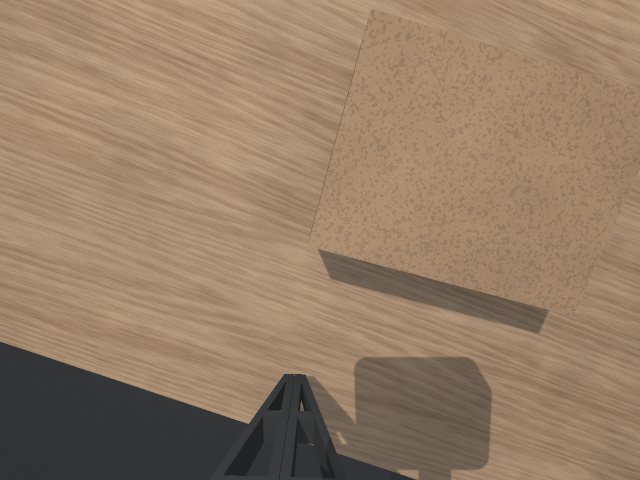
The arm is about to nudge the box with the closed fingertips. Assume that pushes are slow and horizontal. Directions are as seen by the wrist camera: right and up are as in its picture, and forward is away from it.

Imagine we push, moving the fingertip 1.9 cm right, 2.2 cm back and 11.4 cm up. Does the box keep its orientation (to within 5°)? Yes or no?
No
